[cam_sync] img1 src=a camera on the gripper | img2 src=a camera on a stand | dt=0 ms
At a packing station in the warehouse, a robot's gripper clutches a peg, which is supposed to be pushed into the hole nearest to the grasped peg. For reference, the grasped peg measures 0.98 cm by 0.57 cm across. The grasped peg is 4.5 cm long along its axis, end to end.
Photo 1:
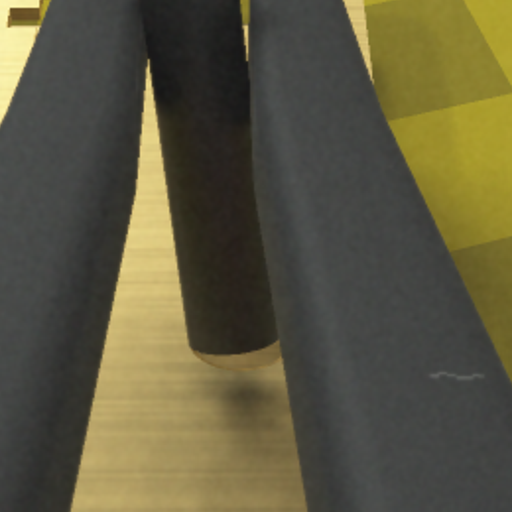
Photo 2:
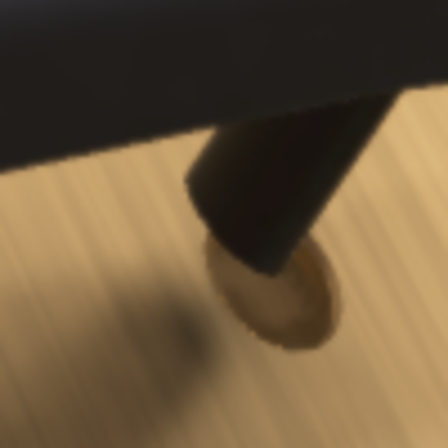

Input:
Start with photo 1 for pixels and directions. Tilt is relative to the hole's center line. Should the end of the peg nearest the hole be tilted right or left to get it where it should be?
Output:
left

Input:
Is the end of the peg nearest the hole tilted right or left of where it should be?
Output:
right

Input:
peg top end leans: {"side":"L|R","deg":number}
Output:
{"side":"L","deg":8}

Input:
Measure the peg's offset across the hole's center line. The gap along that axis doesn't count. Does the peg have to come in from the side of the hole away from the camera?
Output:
No

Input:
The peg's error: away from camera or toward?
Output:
Toward the camera.

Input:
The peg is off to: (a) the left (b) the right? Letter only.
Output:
a

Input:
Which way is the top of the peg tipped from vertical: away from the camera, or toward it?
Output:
away

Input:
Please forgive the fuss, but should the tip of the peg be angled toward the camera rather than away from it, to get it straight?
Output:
No
